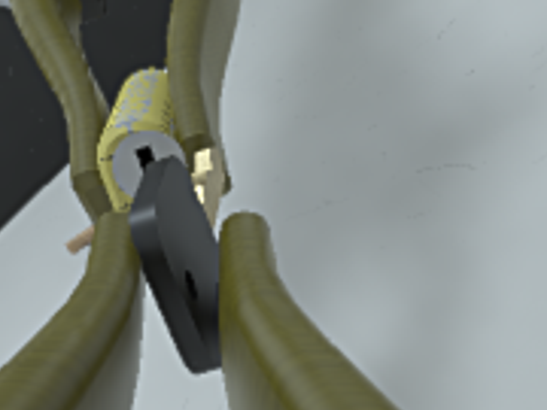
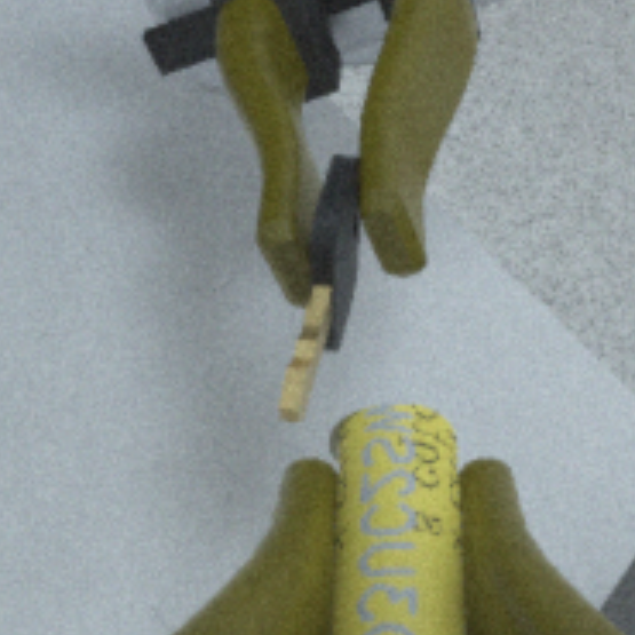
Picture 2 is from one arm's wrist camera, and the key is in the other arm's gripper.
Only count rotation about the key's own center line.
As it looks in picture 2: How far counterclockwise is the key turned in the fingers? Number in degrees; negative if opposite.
-22
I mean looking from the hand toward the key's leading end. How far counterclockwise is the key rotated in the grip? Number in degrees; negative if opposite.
22
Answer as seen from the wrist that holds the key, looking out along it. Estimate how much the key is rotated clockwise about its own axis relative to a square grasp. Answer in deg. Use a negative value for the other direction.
-22
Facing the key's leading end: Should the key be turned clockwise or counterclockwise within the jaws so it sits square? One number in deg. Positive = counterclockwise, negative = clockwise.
22
